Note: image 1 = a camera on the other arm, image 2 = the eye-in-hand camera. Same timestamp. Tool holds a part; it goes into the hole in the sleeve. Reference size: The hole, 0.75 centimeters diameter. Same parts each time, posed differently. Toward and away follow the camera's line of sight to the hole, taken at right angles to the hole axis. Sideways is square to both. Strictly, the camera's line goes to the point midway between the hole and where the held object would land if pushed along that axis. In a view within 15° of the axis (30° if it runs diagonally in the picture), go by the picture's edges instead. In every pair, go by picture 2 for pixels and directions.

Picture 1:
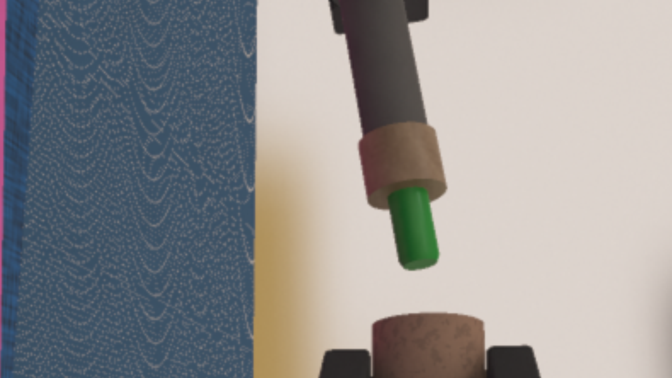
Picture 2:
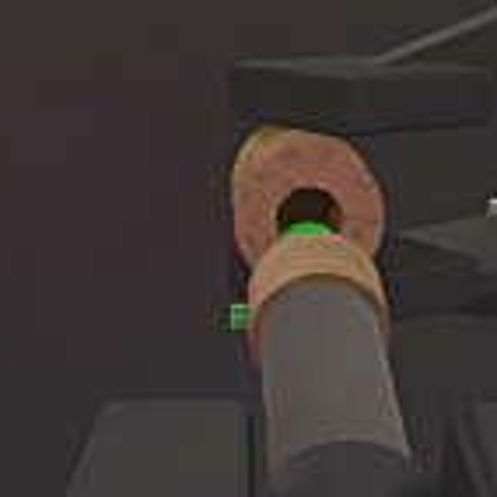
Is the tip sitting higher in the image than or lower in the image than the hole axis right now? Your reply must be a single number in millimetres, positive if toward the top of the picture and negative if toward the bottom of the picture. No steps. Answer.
-1
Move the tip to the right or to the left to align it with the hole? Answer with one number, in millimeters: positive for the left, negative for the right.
-1
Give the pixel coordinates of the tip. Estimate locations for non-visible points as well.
(307, 248)
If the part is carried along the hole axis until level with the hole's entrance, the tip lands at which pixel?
(301, 227)

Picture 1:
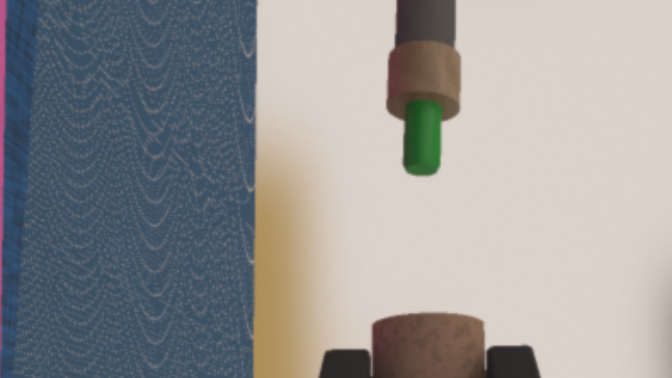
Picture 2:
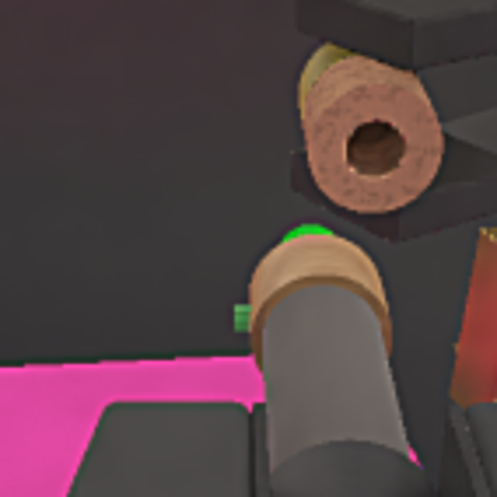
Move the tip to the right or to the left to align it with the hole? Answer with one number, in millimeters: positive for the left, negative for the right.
-10
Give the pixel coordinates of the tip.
(309, 250)
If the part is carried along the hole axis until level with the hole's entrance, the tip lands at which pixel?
(295, 153)

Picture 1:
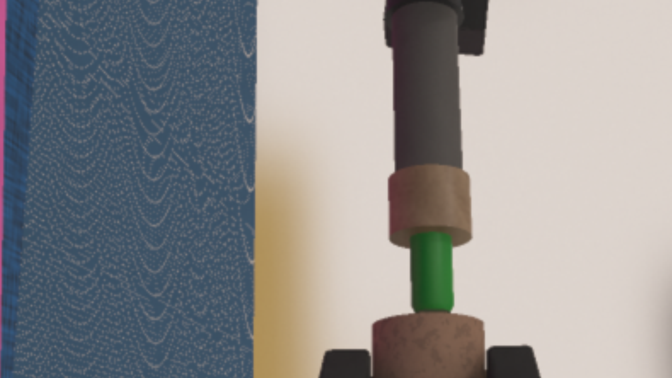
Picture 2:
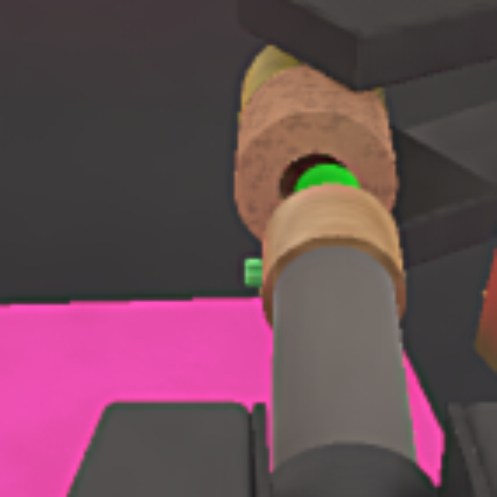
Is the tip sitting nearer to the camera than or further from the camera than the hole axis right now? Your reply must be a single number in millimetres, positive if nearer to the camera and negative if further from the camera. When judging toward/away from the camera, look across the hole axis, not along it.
1
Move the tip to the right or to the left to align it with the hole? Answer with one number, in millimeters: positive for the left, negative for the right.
1
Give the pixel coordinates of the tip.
(326, 188)
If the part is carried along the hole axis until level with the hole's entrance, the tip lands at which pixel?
(326, 181)

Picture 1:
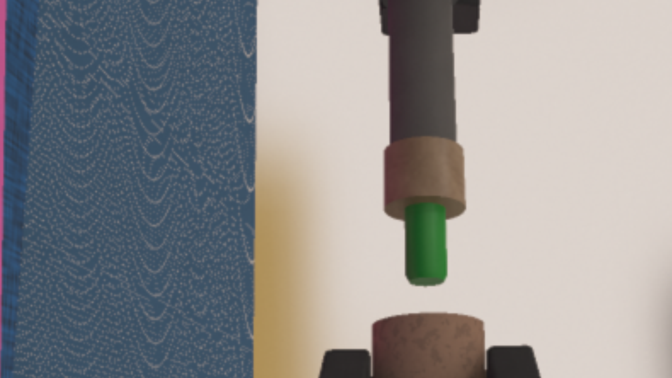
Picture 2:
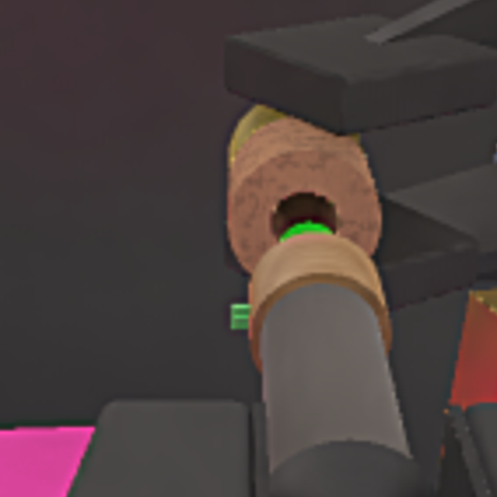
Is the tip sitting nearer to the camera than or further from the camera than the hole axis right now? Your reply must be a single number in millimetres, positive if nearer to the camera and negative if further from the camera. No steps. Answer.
0
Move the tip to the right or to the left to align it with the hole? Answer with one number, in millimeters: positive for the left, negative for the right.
0
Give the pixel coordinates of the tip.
(307, 248)
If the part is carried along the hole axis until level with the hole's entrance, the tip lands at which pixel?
(304, 224)

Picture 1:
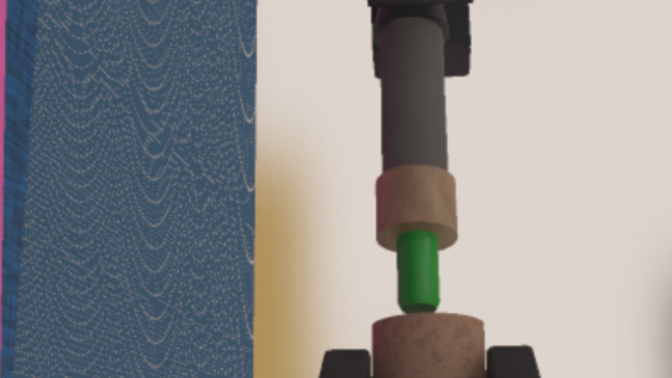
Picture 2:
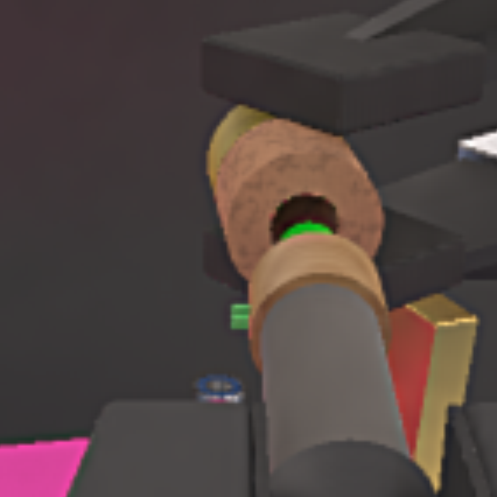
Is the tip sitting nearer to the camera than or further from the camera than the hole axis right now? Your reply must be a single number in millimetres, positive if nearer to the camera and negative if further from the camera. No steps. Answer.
-1
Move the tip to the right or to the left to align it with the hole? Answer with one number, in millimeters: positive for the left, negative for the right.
-1
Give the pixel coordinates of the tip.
(307, 248)
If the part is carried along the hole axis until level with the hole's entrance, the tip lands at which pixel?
(304, 239)

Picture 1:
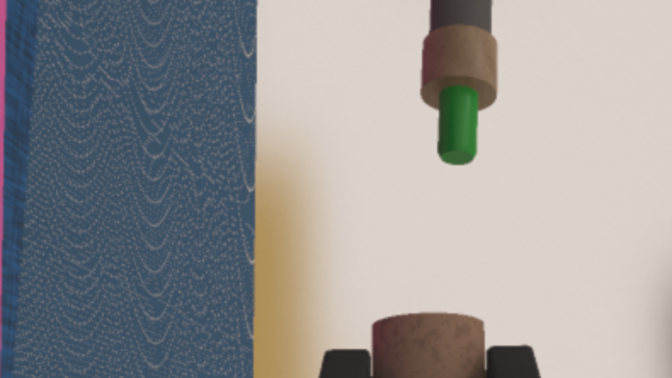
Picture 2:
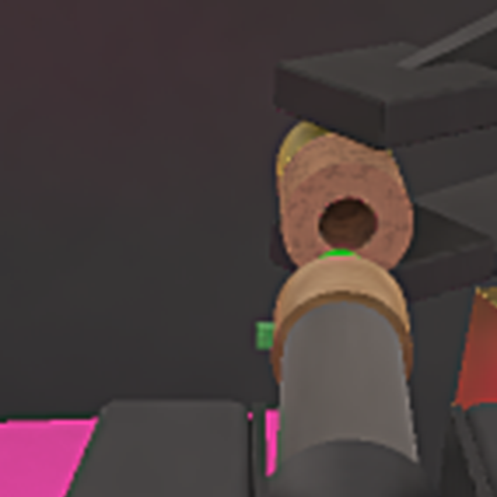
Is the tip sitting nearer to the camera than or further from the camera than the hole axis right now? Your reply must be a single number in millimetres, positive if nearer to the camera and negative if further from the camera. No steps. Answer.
6
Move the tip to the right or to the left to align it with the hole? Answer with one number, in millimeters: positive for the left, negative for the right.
-2
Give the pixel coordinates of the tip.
(338, 275)
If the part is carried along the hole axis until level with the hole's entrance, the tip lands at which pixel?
(322, 185)
